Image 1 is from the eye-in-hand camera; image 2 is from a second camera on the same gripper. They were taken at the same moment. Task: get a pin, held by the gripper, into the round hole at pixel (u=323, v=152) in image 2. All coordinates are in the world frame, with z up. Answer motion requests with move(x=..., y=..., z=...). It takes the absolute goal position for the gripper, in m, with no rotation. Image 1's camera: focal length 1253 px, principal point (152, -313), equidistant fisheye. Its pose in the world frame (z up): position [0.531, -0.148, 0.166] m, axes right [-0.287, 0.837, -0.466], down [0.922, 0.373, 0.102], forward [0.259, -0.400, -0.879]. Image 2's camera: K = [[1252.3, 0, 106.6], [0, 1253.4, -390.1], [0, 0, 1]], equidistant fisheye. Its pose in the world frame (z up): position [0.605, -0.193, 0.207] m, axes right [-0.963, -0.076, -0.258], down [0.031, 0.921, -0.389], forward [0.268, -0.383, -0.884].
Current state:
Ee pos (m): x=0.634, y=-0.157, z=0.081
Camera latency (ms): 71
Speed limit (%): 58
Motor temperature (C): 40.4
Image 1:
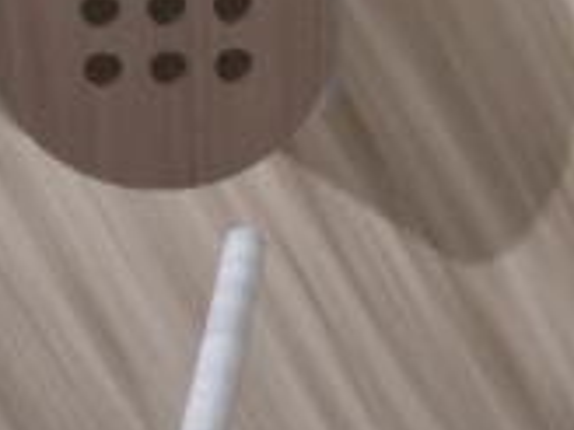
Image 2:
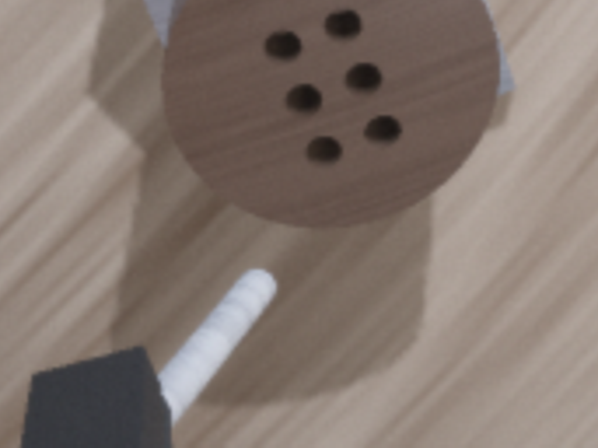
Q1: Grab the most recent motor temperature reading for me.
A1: 40.4 C
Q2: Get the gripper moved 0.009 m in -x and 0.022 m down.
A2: move(x=0.625, y=-0.157, z=0.059)
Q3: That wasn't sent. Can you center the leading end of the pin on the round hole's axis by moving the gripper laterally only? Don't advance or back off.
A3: move(x=0.624, y=-0.161, z=0.081)
